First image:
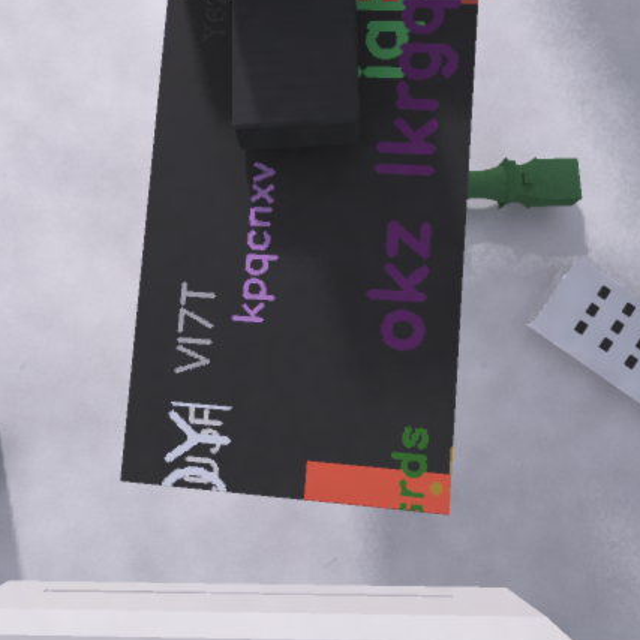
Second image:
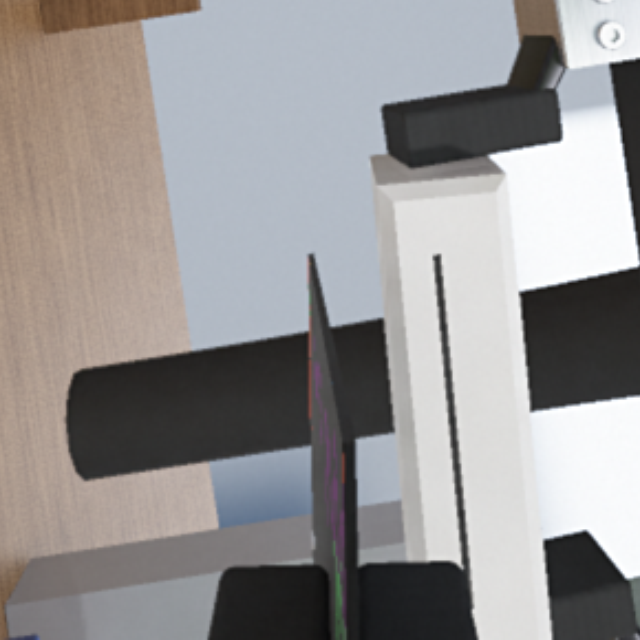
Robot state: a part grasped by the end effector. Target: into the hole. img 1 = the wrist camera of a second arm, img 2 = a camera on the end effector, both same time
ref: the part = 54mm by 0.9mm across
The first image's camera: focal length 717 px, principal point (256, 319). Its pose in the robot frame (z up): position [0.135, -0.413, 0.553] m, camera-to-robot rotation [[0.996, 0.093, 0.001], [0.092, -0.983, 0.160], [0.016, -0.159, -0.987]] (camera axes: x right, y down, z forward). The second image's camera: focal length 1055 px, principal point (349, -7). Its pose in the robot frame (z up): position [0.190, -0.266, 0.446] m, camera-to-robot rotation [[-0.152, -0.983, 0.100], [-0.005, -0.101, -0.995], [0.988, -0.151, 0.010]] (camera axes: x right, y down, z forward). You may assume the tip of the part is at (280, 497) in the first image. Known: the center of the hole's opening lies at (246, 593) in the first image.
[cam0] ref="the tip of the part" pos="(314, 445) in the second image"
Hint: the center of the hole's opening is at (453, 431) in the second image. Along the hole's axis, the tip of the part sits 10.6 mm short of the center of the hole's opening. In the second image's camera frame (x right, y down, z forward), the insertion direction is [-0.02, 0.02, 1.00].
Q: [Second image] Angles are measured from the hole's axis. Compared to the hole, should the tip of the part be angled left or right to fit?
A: Right.

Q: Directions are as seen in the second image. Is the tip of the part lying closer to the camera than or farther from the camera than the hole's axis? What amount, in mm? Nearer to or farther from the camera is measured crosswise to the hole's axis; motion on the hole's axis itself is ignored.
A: closer, 5.0 mm

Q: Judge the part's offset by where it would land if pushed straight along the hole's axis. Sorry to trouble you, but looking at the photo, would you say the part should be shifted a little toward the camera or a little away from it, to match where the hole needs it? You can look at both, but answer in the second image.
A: away
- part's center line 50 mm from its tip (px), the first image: (303, 199)
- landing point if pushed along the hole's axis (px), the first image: (280, 564)
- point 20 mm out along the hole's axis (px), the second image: (470, 490)

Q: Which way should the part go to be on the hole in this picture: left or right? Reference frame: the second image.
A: right

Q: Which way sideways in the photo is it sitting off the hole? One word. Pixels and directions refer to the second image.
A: left

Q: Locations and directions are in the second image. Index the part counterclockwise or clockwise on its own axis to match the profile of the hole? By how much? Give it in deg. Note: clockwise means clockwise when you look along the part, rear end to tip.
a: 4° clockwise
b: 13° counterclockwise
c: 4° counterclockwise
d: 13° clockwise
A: c

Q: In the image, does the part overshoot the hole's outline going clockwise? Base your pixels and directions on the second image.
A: Yes.

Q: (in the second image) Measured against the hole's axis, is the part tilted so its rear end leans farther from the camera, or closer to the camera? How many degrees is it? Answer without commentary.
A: closer, 5°
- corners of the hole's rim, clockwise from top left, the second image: (433, 261), (441, 260), (473, 602), (465, 603)
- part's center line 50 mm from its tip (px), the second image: (330, 613)
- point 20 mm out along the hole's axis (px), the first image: (246, 440)
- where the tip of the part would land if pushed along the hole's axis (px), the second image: (315, 416)

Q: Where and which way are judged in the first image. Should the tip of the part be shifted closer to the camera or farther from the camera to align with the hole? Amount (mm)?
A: closer, 20.7 mm

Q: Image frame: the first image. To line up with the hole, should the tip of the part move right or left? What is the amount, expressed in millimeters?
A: left, 5.0 mm

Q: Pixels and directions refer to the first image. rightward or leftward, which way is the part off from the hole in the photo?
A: rightward
